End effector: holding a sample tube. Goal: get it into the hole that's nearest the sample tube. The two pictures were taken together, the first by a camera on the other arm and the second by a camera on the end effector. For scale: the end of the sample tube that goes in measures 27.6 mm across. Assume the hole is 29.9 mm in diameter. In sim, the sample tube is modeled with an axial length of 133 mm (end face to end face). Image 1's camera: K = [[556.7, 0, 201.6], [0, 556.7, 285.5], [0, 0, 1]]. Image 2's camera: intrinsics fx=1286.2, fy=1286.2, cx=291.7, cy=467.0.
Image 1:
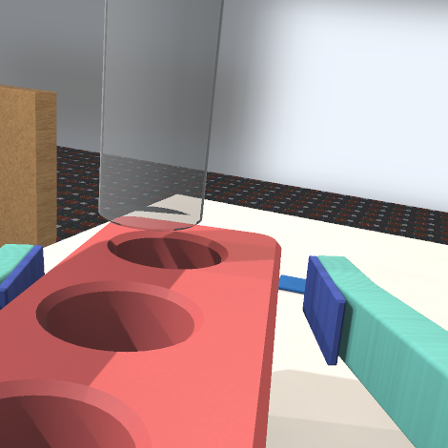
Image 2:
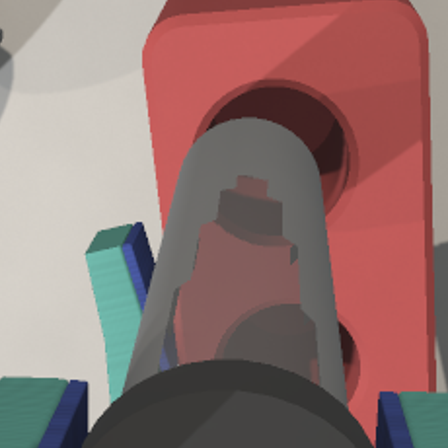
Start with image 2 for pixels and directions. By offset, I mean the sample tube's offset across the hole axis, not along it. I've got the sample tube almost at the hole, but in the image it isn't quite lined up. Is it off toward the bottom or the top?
bottom

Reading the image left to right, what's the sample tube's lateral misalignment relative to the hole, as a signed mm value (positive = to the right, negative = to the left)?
-4.9 mm

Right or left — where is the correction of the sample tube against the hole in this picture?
Right

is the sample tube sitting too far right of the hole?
no
